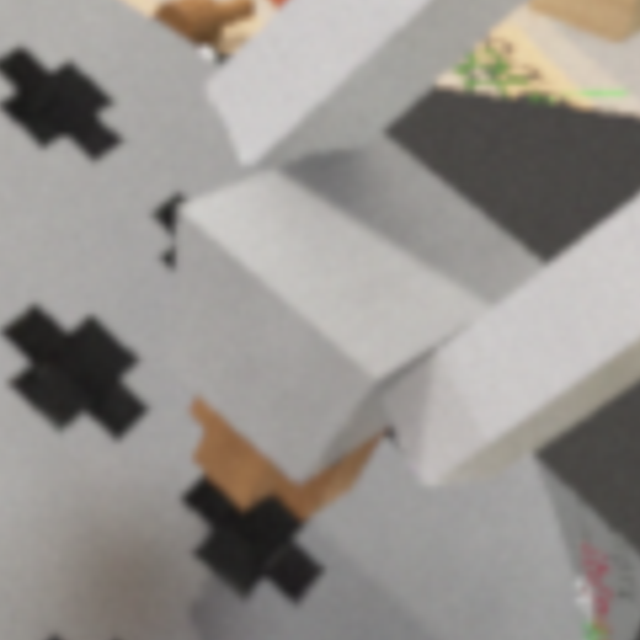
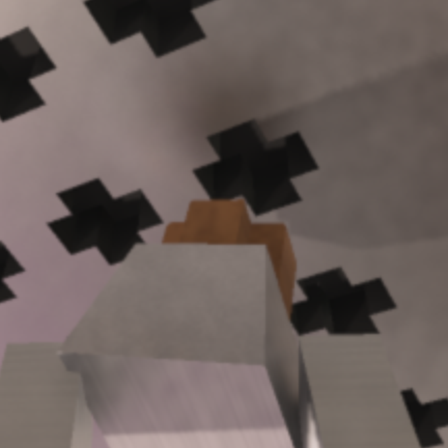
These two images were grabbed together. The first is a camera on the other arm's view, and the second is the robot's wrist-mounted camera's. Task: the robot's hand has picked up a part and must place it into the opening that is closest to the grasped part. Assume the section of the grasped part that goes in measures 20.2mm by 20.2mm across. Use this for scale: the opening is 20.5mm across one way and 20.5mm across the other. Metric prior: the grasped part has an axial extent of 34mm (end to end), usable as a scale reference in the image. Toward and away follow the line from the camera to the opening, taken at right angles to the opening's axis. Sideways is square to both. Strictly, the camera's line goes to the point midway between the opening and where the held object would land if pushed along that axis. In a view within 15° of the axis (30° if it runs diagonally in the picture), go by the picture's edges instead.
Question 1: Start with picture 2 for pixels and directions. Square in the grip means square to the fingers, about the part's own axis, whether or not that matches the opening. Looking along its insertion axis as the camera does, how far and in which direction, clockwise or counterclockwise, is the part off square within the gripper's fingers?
It's 13.5° counterclockwise off square in the fingers.
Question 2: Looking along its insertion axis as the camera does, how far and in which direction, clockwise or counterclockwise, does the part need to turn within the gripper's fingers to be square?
It needs to turn 13.5° clockwise in the fingers.
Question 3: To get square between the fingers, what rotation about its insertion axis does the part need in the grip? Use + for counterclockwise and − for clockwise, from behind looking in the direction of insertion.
-13.5°
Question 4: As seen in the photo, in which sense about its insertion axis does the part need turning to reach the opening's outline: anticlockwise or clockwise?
anticlockwise
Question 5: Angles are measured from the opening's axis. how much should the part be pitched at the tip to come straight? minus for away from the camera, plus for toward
-5.4°
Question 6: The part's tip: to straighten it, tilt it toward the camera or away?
Away, by 5.4°.
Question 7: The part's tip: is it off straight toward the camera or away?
Toward, by 5.4°.
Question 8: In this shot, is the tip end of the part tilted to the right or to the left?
It's tilted to the right.
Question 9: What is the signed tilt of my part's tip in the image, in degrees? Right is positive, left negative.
11.2°
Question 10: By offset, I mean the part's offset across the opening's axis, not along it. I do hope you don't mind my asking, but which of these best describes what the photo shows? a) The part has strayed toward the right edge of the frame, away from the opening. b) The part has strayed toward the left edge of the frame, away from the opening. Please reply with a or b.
b
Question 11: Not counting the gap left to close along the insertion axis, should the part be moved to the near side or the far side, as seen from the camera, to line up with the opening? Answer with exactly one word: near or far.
near
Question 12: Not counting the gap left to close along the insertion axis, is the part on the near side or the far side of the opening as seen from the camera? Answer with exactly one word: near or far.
far
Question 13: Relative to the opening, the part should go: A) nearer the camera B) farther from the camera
A
